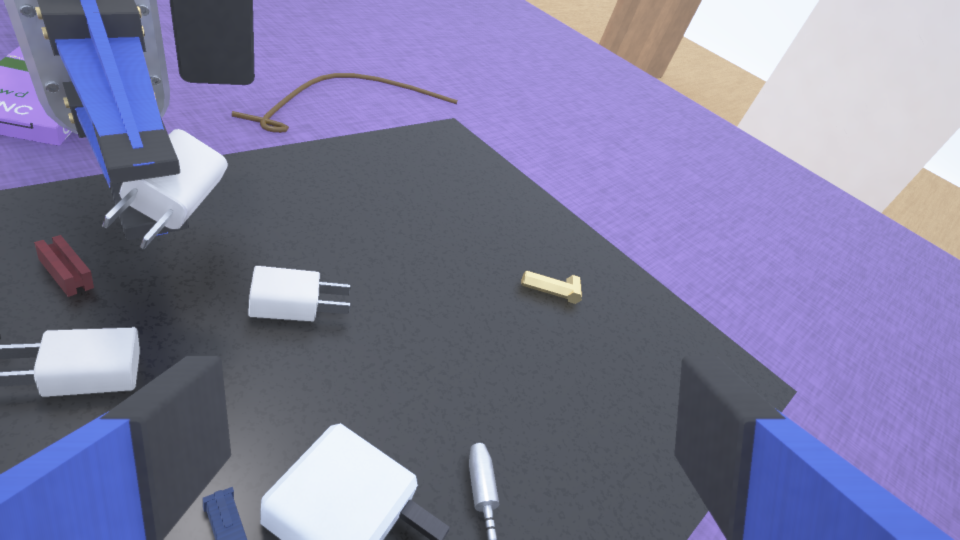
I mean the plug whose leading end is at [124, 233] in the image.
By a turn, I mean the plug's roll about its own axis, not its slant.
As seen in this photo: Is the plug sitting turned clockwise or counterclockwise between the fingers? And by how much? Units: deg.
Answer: clockwise, 22°

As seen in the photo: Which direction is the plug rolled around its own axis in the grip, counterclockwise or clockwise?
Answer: clockwise

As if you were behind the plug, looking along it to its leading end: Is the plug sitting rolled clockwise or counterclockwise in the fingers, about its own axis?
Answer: counterclockwise
